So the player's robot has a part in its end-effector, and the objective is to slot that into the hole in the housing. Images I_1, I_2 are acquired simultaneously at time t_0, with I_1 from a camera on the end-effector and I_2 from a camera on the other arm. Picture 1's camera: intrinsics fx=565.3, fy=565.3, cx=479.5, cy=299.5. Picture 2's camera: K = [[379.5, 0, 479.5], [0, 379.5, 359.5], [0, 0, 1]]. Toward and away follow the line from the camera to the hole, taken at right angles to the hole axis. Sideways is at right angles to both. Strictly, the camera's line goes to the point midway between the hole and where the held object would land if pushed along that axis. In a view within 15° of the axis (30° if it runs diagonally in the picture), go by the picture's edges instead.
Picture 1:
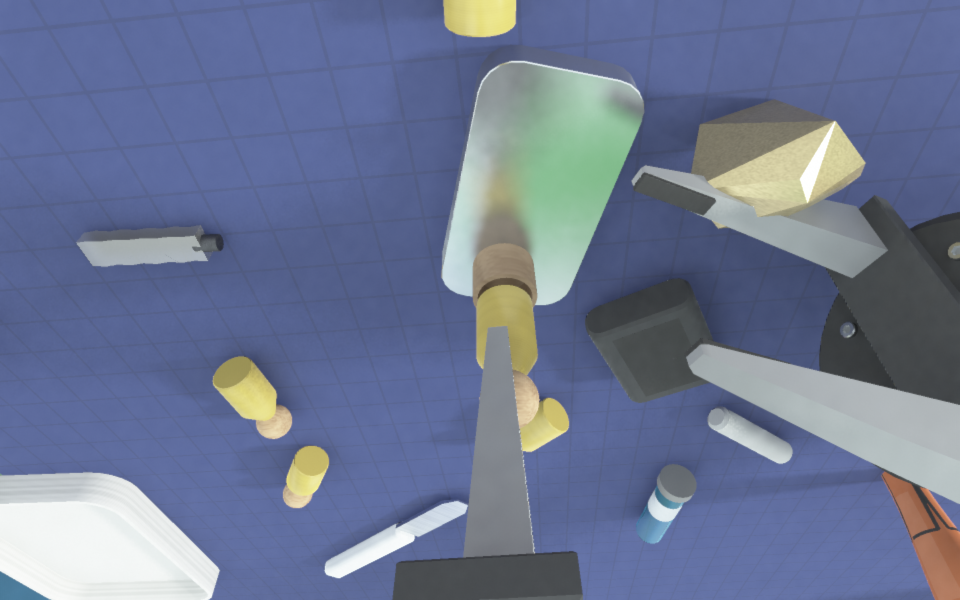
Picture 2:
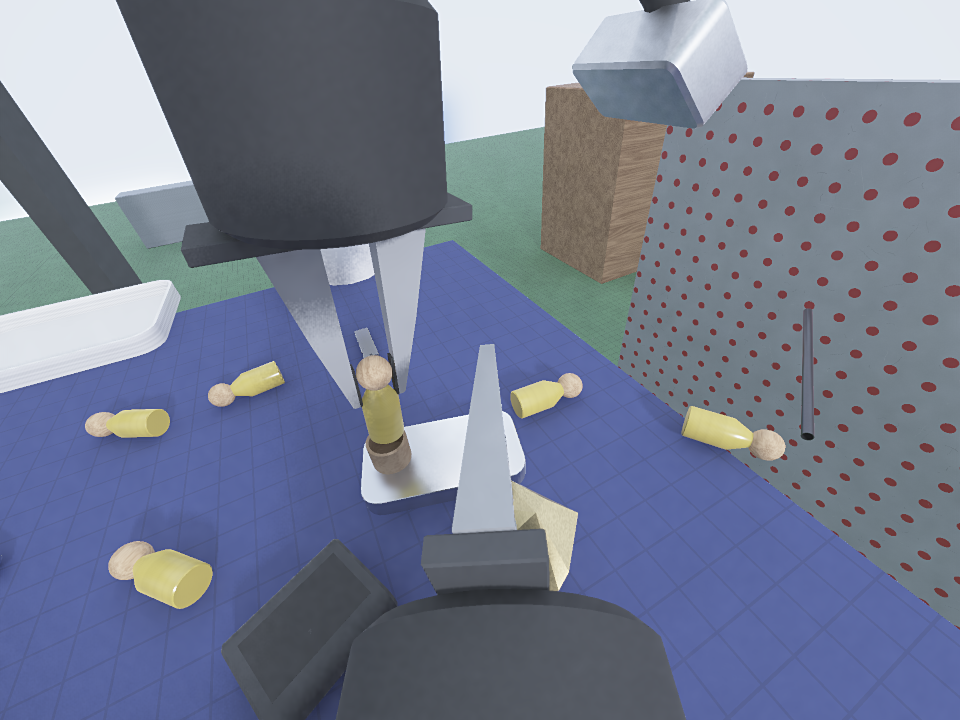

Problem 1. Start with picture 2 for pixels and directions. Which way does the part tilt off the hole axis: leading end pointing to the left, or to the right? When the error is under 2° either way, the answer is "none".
left
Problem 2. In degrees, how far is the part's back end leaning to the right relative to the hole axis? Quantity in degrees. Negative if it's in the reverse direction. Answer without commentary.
+4.6
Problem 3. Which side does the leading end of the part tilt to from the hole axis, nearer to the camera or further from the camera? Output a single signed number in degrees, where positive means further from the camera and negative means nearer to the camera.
-0.4
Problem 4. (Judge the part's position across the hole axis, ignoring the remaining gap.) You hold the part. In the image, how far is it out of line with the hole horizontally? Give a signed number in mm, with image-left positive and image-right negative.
-1.7 mm
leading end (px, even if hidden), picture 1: (504, 305)
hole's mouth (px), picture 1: (505, 297)
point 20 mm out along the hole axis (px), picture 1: (507, 344)
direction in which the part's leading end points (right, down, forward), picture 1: [0.00, -0.65, 0.76]
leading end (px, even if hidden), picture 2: (386, 431)
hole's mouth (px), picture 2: (386, 439)
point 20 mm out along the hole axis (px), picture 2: (376, 412)
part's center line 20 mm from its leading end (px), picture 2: (380, 402)
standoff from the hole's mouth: 5.2 mm
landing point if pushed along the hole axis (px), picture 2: (389, 437)
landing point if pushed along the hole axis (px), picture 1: (503, 294)
